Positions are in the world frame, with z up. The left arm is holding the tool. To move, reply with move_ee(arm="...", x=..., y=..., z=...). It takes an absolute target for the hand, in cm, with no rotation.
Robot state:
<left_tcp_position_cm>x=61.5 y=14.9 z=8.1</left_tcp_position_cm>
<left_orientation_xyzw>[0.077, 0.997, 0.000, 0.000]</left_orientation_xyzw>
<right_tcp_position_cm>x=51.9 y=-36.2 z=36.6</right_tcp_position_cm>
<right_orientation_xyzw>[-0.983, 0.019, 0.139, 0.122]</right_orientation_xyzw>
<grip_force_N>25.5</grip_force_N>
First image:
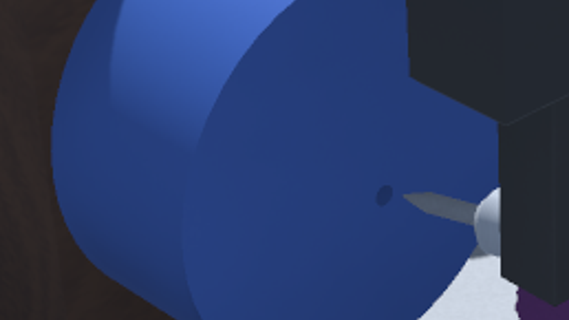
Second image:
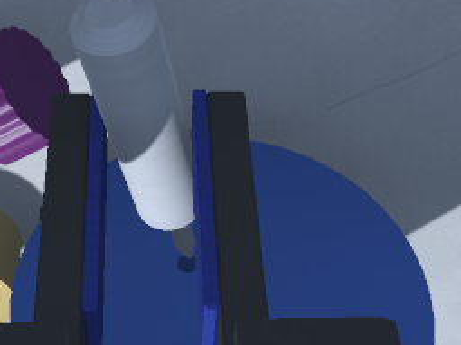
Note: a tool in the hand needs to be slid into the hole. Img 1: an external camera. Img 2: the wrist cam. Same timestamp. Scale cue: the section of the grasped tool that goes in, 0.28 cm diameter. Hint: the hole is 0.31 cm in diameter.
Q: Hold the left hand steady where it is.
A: move_ee(arm="left", x=61.5, y=14.9, z=8.1)
